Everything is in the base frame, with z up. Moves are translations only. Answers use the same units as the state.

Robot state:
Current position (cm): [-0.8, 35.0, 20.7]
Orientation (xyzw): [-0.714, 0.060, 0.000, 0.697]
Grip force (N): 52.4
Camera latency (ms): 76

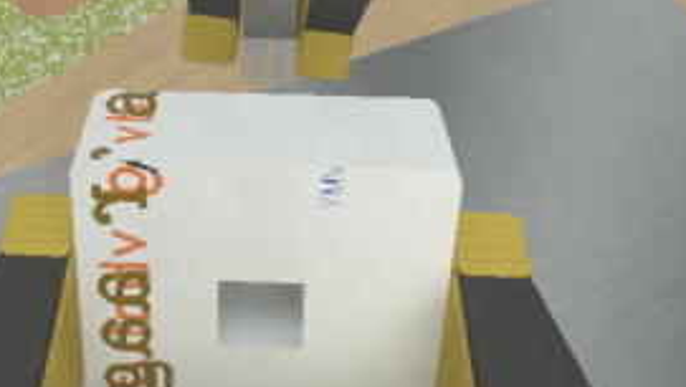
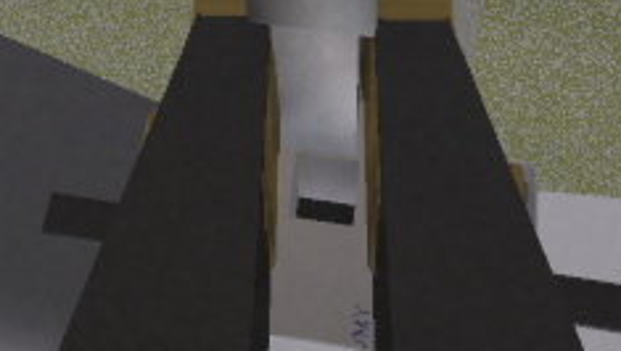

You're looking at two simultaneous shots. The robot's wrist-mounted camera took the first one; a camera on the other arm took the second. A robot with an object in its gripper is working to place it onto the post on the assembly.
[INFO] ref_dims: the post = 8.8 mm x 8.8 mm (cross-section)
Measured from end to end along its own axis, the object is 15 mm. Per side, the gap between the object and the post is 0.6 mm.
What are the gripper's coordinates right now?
[-0.8, 35.0, 20.7]
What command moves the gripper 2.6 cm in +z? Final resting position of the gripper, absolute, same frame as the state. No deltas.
[-0.8, 35.0, 23.3]
